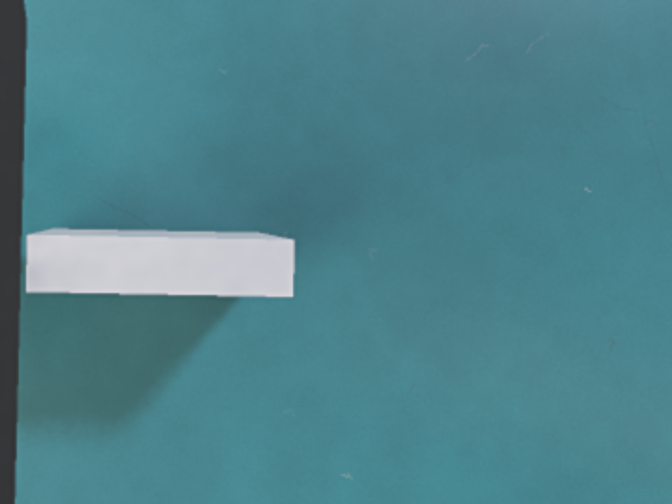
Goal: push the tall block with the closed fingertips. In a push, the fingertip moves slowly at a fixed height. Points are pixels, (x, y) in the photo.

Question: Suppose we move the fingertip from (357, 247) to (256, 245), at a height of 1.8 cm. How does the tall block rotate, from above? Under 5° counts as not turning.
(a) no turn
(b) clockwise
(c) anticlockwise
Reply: a
